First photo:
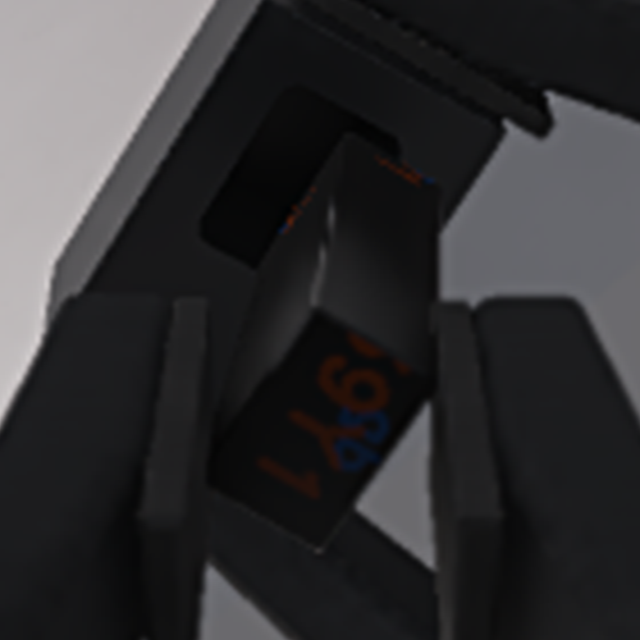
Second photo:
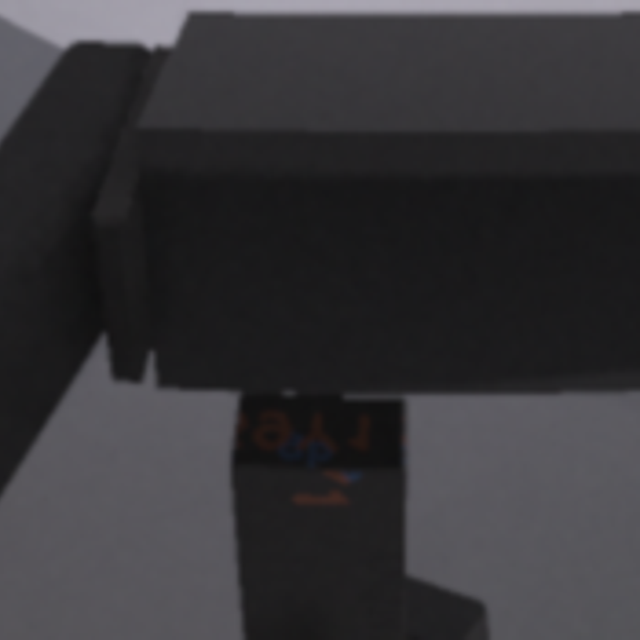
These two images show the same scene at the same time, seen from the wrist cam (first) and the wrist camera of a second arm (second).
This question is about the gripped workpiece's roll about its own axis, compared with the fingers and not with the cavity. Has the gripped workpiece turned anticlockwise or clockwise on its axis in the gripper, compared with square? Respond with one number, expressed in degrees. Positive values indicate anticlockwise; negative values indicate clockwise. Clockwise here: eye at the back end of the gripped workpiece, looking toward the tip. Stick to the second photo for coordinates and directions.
-32
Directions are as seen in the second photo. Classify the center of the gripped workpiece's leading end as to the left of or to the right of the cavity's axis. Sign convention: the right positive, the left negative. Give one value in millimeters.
-2.7
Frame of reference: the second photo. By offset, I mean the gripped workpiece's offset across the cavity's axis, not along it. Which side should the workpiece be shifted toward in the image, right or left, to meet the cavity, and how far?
Right, 2.7 mm
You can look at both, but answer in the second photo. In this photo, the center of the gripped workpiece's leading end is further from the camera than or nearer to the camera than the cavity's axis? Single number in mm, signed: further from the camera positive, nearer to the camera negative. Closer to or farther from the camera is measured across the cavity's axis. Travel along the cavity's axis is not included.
-2.8
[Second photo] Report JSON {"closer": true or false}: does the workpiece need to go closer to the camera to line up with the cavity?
{"closer": false}
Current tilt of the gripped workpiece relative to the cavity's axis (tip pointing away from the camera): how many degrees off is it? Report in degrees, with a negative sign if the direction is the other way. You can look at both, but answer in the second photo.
-9
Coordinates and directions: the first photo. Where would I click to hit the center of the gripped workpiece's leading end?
(350, 227)
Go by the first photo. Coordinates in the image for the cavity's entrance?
(299, 190)
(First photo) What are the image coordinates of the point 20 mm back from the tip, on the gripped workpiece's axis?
(337, 305)
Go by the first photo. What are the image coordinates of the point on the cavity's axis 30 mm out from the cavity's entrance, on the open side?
(319, 338)
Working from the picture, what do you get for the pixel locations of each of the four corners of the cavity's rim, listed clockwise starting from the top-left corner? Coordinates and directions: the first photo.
(289, 77), (410, 144), (308, 298), (189, 235)
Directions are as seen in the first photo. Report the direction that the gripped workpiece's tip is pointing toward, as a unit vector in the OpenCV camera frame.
[0.05, -0.13, 0.99]
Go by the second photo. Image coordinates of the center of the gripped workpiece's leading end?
(320, 430)
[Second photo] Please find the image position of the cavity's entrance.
(349, 309)
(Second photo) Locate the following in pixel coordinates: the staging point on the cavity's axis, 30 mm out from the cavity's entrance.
(356, 587)
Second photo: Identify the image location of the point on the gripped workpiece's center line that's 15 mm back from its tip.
(323, 549)
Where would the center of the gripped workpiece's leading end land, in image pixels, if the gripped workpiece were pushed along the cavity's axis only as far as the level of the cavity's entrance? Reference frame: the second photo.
(317, 326)
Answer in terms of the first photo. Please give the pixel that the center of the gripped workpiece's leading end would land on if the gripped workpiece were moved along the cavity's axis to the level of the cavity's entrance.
(342, 183)
